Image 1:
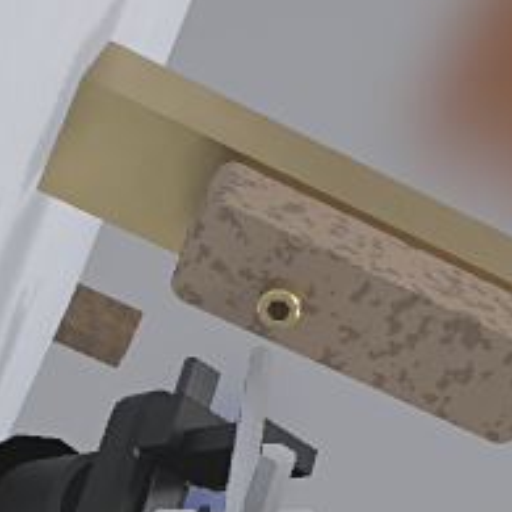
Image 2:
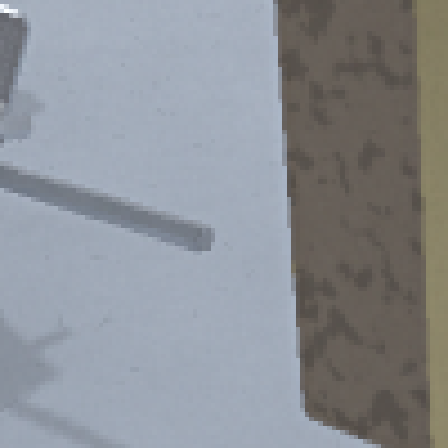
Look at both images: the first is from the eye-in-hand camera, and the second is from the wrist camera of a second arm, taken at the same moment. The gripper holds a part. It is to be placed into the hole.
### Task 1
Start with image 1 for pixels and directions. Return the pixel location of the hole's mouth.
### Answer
x=278, y=310
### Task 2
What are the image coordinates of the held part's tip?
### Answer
x=261, y=356
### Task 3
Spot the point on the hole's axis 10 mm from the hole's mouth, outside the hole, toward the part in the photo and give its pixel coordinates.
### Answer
x=275, y=333
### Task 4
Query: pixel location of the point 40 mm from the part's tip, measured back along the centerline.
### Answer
x=242, y=479
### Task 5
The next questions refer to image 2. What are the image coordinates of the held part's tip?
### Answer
x=205, y=239
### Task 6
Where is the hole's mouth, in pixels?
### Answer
x=309, y=259
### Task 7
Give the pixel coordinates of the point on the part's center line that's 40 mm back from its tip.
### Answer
x=32, y=184
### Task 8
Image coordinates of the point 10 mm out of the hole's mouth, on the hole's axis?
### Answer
x=256, y=243
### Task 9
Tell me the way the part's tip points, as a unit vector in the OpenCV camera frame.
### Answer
[0.70, 0.24, -0.67]
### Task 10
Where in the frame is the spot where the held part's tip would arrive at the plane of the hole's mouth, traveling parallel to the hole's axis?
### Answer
x=308, y=272
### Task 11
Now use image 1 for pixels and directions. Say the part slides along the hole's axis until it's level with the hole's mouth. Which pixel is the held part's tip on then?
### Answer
x=269, y=307
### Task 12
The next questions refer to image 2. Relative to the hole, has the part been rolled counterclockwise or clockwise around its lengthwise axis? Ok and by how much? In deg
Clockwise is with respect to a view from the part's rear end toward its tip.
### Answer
Can't tell exactly from this view: somewhere between 1° clockwise and 29° counterclockwise. A closer look or another angle would help.
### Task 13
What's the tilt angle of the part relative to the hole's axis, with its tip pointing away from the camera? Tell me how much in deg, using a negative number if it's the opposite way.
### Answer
0
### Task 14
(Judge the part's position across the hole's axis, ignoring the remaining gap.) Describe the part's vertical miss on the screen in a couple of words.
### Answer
Too far down
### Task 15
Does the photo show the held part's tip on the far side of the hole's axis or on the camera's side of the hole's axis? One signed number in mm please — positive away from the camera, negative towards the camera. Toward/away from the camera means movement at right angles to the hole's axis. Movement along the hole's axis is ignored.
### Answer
1
